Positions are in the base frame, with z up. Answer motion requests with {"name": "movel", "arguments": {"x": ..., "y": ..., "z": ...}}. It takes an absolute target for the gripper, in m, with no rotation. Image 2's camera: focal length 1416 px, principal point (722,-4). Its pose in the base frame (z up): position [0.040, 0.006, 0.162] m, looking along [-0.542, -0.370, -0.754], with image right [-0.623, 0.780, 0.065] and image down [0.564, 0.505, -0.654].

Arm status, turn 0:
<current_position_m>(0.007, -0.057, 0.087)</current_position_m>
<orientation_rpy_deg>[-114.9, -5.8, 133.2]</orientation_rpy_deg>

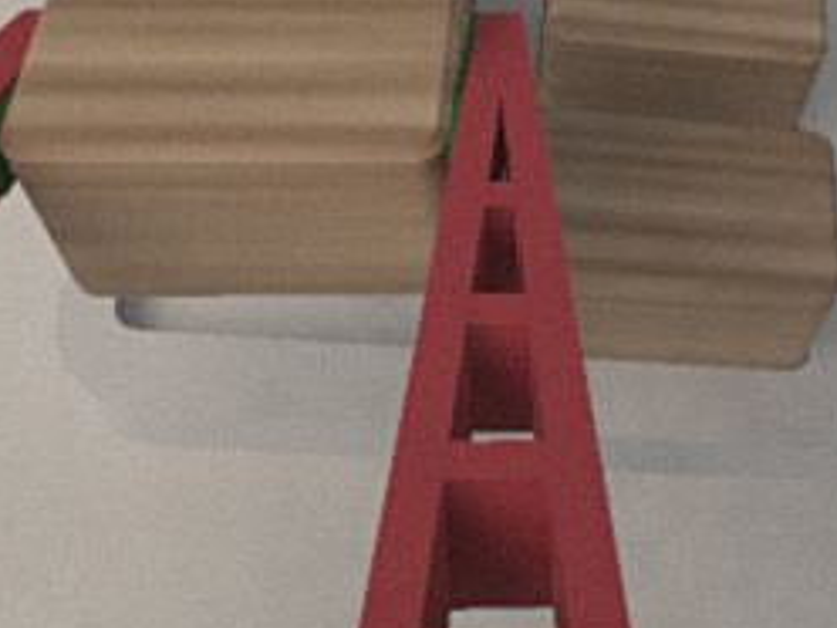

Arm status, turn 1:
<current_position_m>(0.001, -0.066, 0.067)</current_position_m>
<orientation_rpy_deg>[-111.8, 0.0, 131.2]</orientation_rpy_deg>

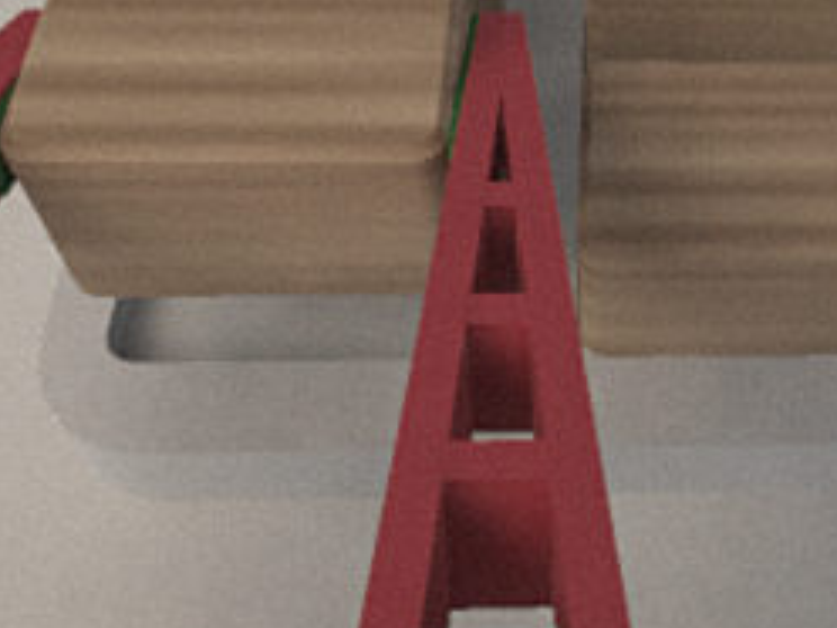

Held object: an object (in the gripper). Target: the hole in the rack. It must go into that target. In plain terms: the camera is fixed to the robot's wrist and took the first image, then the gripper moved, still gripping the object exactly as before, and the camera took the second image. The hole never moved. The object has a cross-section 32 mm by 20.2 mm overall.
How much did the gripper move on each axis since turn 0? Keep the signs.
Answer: (-0.006, -0.009, -0.020)

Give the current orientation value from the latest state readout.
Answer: [-111.8, 0.0, 131.2]
